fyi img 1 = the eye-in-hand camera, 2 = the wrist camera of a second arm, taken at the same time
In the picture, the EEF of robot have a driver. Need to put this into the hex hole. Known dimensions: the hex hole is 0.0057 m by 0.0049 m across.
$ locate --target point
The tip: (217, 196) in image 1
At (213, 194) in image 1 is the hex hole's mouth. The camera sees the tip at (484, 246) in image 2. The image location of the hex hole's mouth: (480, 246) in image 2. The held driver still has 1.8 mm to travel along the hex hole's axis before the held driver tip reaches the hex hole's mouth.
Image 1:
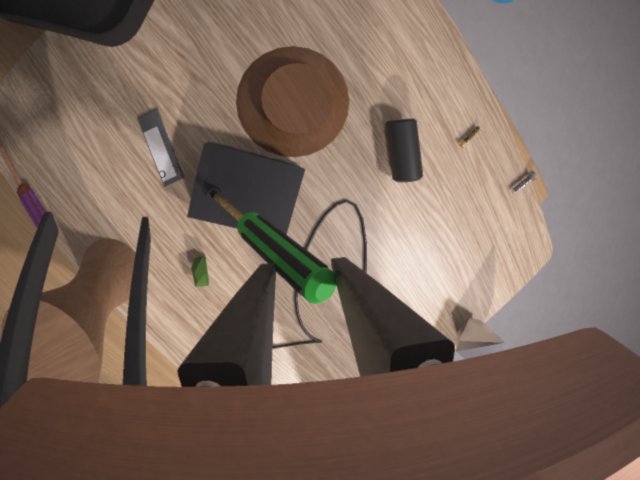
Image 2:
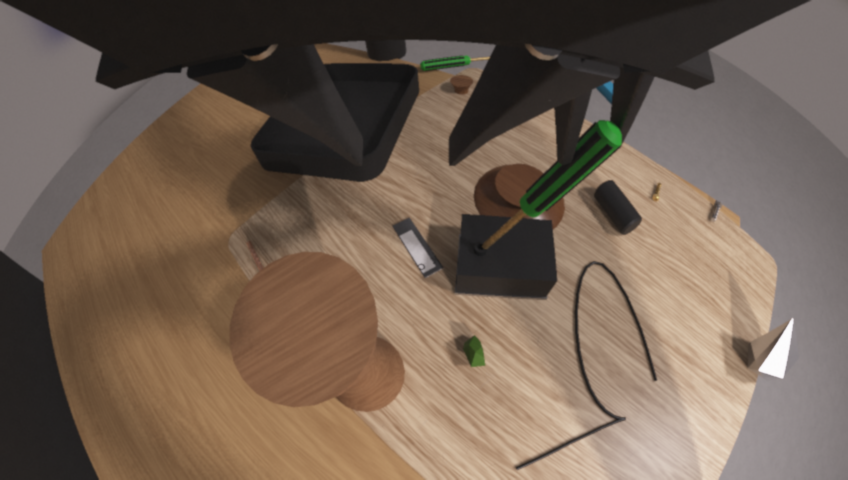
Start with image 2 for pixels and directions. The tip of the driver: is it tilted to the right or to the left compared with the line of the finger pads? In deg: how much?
28 degrees left
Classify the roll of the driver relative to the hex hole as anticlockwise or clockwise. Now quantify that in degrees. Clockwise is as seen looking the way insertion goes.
Hard to tell from this view: somewhere between 11 degrees anticlockwise and 45 degrees anticlockwise. I'd look again from closer, or from another side.
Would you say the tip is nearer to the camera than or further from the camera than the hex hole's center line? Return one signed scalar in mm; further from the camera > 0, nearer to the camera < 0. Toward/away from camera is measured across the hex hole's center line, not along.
-0.2
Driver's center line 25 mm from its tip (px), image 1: (229, 207)
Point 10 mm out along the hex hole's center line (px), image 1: (212, 196)
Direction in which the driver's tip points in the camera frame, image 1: [-0.56, -0.38, 0.74]
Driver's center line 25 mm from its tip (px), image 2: (502, 231)
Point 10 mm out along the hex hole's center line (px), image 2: (482, 239)
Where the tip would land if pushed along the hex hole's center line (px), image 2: (484, 247)
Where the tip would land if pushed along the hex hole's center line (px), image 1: (217, 196)
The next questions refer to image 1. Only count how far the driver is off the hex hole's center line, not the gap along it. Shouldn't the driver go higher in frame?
Yes
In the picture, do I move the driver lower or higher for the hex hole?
Move it higher in the picture.
